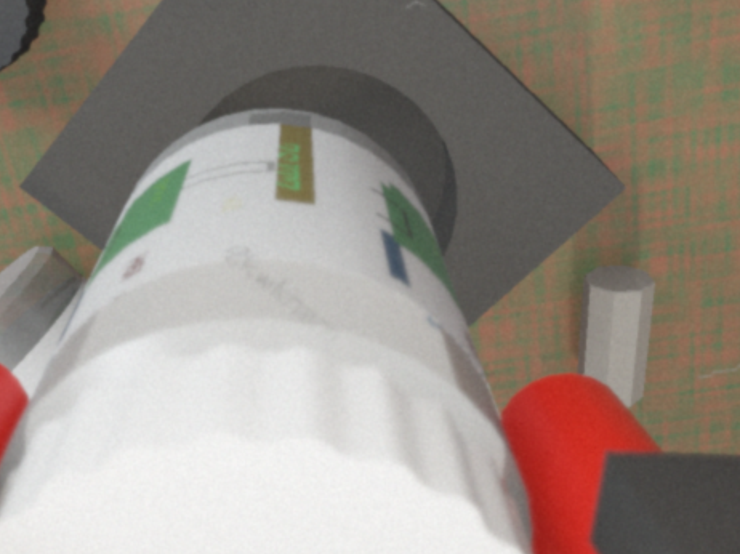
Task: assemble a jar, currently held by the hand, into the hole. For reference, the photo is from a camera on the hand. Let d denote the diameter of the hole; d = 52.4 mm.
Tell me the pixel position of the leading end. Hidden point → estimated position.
[275, 259]
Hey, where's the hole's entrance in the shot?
[314, 208]
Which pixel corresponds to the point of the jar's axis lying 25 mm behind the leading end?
[270, 334]
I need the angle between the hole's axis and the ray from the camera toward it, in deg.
20°
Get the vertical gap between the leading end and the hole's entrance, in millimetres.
26.3 mm
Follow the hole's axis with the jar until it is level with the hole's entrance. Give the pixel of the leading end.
[282, 202]
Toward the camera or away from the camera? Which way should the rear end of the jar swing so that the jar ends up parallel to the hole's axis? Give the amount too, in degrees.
0°
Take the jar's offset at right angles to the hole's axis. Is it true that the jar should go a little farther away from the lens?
Yes
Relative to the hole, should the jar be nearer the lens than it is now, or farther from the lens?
Farther
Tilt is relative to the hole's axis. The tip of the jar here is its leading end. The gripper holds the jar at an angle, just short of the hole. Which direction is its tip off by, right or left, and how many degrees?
Left, 2 degrees
